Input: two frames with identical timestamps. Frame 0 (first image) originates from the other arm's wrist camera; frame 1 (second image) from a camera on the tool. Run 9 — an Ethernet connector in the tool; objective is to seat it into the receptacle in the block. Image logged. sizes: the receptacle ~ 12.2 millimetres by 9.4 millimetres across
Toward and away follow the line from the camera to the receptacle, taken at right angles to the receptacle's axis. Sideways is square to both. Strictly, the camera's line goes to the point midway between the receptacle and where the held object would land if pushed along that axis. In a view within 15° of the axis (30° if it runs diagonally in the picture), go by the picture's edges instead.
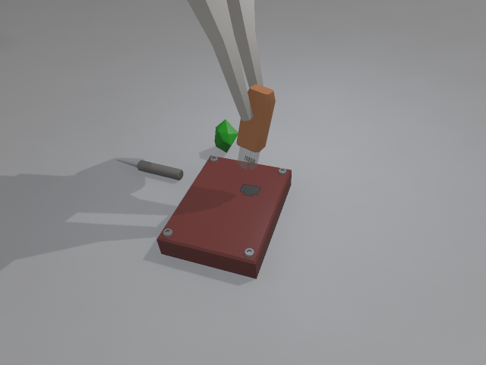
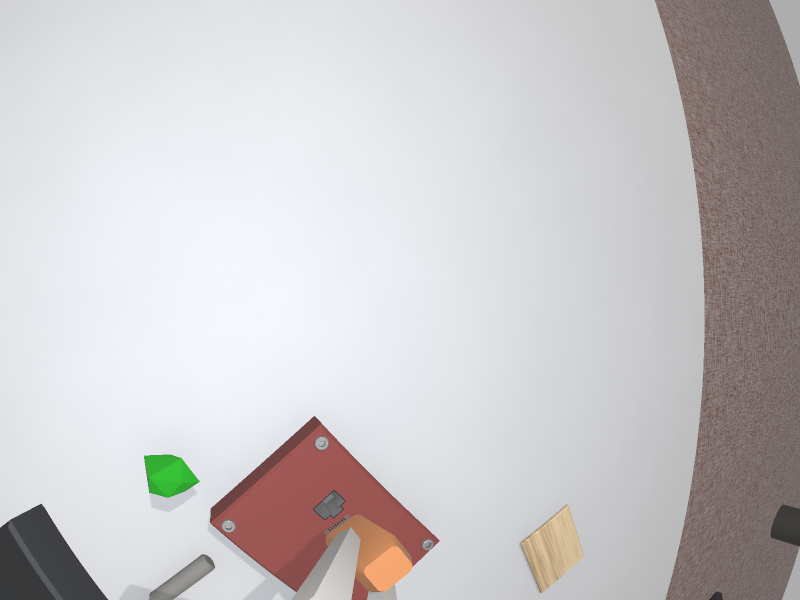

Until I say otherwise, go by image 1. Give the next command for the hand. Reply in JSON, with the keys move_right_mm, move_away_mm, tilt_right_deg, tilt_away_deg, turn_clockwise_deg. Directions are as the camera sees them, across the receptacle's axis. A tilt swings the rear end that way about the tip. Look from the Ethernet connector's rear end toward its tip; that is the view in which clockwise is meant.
{"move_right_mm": 1.1, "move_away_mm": -0.5, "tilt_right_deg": -13, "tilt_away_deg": -6, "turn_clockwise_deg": -10}
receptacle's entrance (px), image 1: [250, 189]
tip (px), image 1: [247, 164]
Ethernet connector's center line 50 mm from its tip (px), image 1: [261, 93]
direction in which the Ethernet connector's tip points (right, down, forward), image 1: [-0.16, 0.80, 0.57]
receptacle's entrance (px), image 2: [329, 505]
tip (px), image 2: [340, 529]
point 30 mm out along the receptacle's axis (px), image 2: [348, 537]
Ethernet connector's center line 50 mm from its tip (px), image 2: [385, 566]
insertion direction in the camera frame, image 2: [-0.38, 0.03, 0.93]
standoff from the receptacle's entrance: 21.8 mm
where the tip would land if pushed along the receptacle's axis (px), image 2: [327, 507]
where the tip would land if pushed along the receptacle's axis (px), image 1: [248, 189]
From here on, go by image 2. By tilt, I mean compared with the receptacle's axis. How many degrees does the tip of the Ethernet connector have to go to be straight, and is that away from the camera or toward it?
13°, toward the camera
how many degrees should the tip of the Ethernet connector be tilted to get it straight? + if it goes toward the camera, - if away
+13°
